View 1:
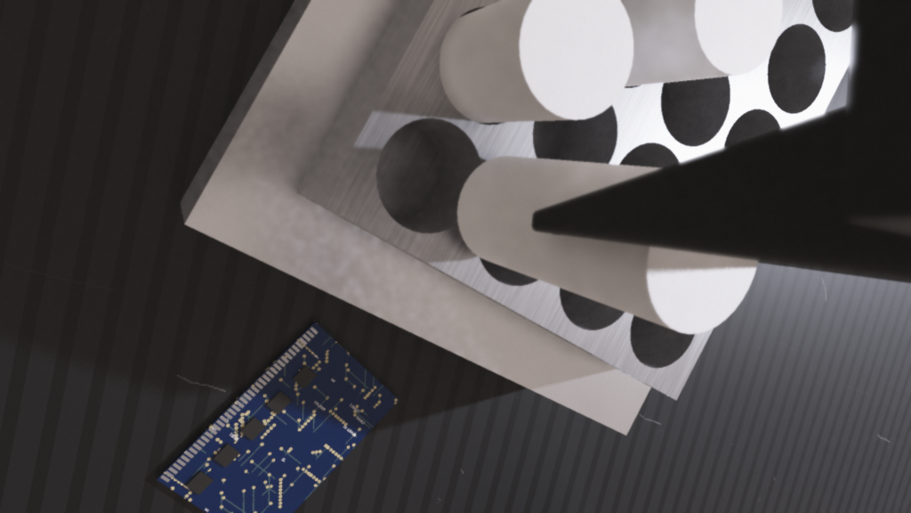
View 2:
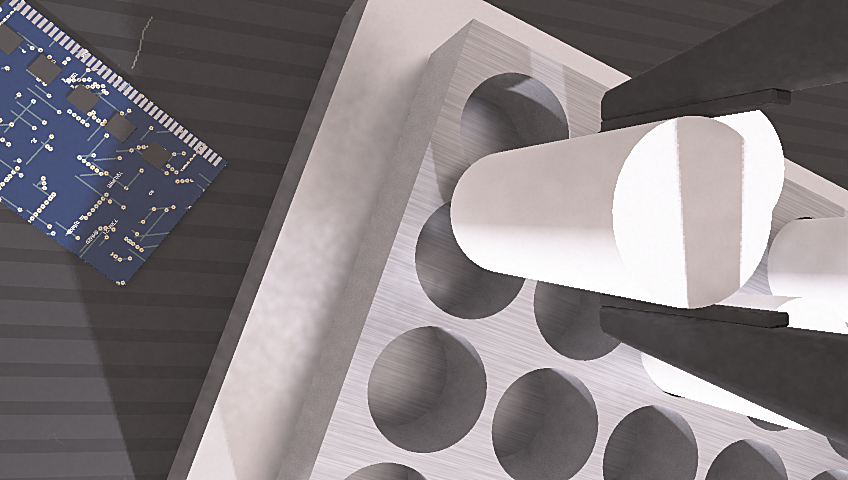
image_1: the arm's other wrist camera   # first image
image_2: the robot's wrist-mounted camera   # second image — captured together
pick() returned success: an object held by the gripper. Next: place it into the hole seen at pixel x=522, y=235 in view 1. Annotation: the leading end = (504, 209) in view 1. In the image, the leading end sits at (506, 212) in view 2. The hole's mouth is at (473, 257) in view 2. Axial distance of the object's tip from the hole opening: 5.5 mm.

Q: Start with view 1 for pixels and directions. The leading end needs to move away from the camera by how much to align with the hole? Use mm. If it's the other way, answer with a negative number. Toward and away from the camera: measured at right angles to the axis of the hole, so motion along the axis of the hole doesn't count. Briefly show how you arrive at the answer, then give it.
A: View 1: leading end at (504, 209), hole at (522, 235)
View 2: leading end at (506, 212), hole at (473, 257)
Let g be the gap along the axis, d the offset away from view 1's camera, and s the offset downward in view 1
s ≈ -5.5 mm
In view 1 it looks -6.7 mm out along the axis: 0.54 g + 0.84 d + 0.02 s = -6.7
In view 2 it looks -11.0 mm across the axis (down is positive): 1.0 d - 0.06 s = -11.0
Solving: g = 5.4 mm, d = -11.3 mm
Answer: +11.3

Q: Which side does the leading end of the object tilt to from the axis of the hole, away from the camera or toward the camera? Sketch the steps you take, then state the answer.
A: If it were straight, the object would be seen about 30° from end-on
It's seen about 34° from end-on
Its rear end leans 34 - 30 = 4° away from the camera, so its leading end points toward the camera
Answer: toward

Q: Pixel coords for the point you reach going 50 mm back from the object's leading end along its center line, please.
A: (639, 239)

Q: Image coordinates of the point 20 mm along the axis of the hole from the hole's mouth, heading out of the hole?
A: (563, 246)

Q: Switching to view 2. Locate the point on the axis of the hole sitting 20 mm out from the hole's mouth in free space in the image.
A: (508, 258)

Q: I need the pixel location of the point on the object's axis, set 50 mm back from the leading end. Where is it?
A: (630, 212)

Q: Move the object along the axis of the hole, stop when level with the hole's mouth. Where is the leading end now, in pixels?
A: (497, 213)

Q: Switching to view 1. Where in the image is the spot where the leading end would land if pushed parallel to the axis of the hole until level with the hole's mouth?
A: (494, 207)
